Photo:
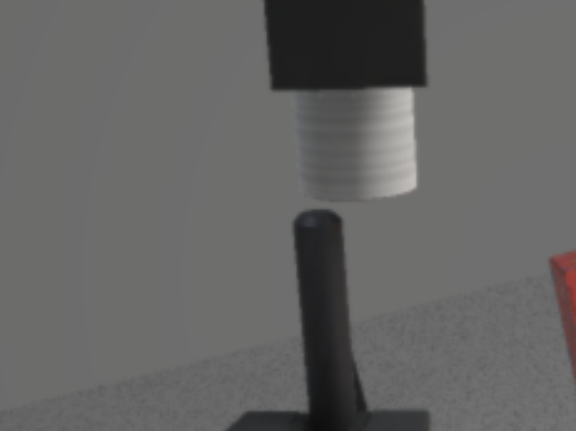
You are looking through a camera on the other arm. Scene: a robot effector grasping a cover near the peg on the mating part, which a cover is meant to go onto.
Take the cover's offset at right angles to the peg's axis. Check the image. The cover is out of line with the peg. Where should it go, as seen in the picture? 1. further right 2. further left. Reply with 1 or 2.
2
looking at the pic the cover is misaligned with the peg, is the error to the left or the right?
to the right
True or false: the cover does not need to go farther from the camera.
True
